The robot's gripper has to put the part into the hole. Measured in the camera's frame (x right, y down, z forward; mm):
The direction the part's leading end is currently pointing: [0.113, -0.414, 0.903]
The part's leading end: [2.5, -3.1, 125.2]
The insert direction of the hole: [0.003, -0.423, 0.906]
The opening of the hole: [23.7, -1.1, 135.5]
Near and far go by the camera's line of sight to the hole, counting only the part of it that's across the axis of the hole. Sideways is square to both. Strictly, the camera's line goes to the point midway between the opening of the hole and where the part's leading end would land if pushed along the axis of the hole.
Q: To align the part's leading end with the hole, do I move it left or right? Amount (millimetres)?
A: 19 mm right
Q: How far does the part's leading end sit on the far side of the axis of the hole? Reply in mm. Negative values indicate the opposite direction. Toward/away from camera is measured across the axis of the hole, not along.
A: -11
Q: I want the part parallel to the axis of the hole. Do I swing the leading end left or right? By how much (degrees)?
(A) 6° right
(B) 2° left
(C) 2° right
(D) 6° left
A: D
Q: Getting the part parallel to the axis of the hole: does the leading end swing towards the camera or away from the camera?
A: towards
